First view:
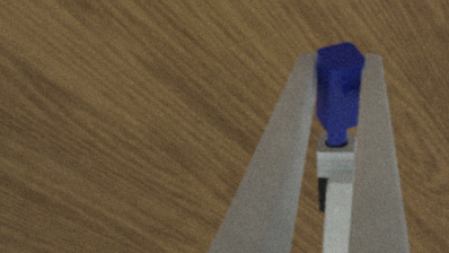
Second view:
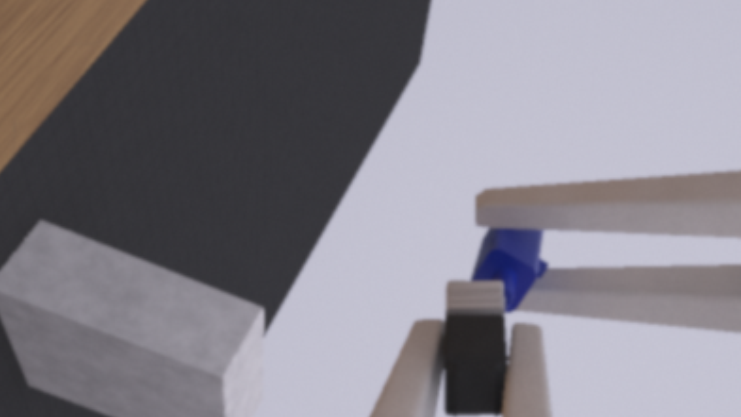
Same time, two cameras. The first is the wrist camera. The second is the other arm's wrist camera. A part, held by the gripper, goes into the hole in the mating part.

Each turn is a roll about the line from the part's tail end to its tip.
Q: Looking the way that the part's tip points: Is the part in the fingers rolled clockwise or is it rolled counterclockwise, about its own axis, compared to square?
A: counterclockwise

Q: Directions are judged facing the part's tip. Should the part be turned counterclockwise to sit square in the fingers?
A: yes

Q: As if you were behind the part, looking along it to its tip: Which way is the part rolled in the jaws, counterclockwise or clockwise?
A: counterclockwise

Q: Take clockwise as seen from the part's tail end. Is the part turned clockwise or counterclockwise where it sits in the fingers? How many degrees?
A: counterclockwise, 28.9 deg
